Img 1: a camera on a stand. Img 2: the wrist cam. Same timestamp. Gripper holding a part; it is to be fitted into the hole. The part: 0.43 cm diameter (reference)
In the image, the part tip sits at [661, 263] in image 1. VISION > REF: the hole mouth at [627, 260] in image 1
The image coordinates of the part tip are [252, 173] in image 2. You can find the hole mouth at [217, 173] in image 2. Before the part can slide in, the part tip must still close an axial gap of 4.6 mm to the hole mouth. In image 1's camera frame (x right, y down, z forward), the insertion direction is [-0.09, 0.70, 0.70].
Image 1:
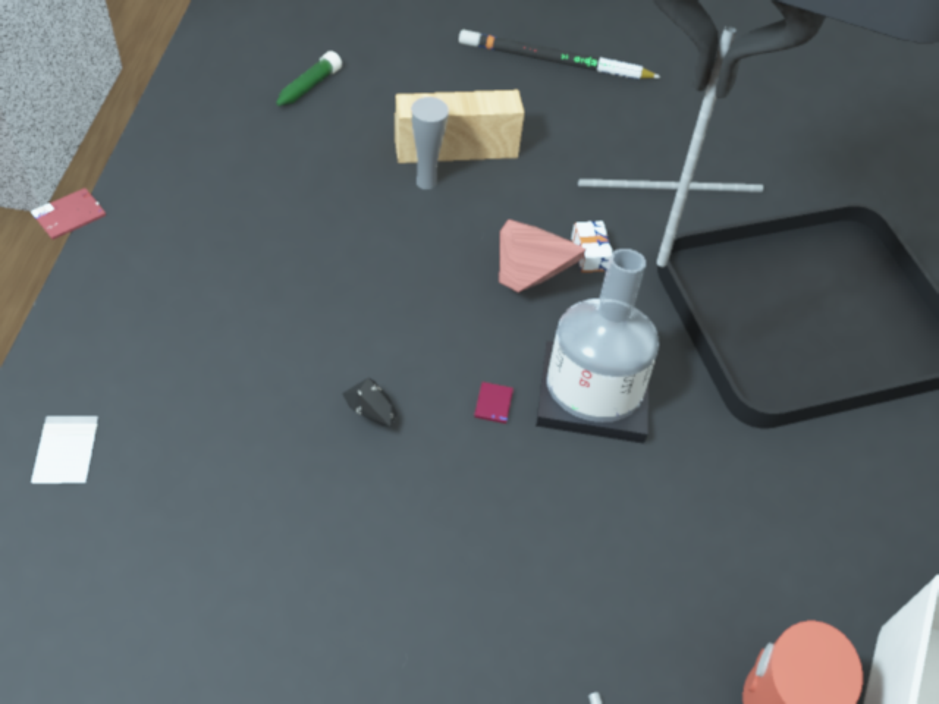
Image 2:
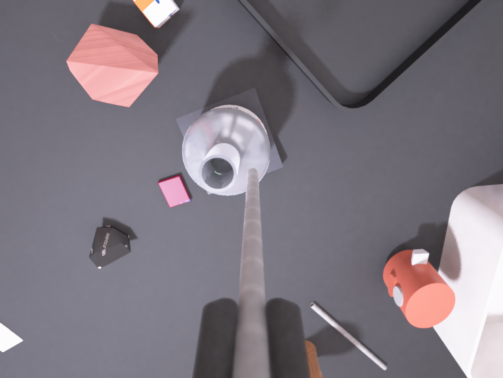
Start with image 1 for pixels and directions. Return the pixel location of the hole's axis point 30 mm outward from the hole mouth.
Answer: [642, 206]

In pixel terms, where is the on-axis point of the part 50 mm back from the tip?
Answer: [689, 169]

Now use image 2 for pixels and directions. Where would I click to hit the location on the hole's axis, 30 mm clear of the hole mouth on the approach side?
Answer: [208, 194]

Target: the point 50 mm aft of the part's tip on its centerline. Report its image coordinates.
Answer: [252, 217]

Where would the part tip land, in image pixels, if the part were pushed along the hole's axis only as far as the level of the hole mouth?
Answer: [252, 170]

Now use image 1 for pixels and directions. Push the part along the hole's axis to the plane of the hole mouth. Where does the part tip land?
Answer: [659, 270]

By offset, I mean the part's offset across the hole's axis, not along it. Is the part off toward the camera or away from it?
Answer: toward

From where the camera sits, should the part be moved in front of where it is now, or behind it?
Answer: behind
